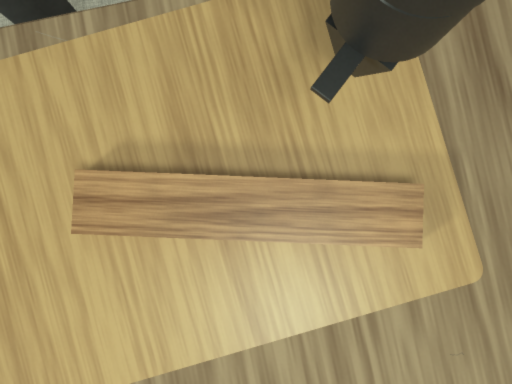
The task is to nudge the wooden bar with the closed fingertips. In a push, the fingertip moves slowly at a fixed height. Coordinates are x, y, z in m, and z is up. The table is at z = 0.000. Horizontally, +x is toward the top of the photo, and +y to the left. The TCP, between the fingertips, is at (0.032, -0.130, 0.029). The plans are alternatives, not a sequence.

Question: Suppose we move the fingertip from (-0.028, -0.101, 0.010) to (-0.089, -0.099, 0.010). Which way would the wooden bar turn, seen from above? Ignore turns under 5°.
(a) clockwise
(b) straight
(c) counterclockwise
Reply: a

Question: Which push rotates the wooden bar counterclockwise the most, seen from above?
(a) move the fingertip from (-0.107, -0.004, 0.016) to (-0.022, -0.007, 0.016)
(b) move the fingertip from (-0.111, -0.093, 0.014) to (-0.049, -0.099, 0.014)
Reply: (b)

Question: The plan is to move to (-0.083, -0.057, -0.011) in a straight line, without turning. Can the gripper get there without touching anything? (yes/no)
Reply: no

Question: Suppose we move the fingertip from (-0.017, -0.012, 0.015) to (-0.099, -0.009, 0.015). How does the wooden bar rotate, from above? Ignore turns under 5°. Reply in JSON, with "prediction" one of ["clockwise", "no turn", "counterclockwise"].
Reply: {"prediction": "counterclockwise"}

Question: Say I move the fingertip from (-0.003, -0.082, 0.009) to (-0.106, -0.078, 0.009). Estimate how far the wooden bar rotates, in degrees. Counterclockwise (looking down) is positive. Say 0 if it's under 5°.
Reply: -33

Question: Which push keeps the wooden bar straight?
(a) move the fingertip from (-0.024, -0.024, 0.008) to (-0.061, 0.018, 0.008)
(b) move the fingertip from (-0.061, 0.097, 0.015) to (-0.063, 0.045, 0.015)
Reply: (b)

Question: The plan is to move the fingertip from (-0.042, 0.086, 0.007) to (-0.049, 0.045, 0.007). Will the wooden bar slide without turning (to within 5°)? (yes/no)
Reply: yes
